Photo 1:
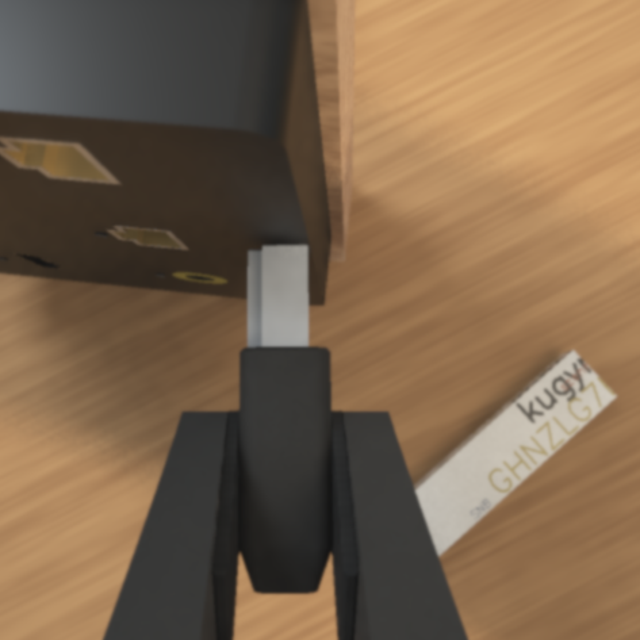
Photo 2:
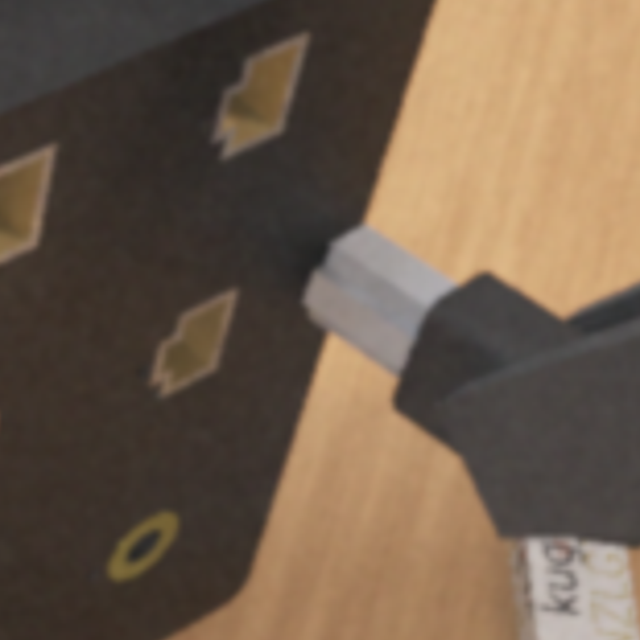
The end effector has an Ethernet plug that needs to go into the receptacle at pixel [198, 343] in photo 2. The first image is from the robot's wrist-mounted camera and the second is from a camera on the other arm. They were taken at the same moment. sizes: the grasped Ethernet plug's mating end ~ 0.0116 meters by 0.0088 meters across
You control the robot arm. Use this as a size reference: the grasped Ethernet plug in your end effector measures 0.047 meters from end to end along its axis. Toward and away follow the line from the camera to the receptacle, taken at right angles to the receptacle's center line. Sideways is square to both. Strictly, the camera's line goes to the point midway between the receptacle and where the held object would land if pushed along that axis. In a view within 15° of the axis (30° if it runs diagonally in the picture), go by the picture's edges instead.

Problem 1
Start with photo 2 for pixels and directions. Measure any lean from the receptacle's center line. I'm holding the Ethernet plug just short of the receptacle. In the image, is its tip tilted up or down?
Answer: Down

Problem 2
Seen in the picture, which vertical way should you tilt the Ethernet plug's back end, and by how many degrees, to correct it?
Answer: Down, 5°

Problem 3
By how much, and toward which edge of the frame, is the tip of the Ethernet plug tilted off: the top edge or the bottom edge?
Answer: 5° toward the bottom edge

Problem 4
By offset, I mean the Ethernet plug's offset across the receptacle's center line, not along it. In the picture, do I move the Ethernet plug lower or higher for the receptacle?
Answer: Move it lower in the picture.

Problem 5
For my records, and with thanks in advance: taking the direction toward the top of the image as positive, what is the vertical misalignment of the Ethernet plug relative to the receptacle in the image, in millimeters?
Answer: +17 mm

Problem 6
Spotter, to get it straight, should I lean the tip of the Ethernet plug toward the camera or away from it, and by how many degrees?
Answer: Away from the camera, 4°

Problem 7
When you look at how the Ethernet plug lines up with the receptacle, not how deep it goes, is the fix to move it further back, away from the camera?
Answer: No

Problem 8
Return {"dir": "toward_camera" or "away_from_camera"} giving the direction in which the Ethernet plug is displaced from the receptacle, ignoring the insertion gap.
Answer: {"dir": "away_from_camera"}

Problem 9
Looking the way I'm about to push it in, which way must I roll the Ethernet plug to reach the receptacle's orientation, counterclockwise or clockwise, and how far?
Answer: Counterclockwise, 5°.

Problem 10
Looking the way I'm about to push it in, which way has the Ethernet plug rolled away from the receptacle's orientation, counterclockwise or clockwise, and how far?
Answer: Clockwise, 5°.
